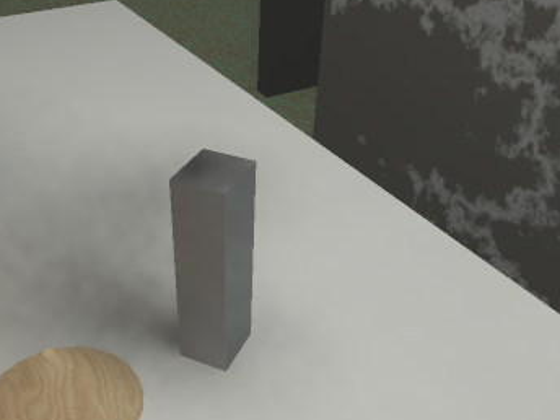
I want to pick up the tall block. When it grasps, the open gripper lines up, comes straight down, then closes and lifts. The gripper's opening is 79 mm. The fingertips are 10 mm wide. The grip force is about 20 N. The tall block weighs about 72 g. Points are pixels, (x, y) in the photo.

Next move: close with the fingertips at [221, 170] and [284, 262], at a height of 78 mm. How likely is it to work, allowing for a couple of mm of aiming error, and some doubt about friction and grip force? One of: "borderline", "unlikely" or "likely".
unlikely
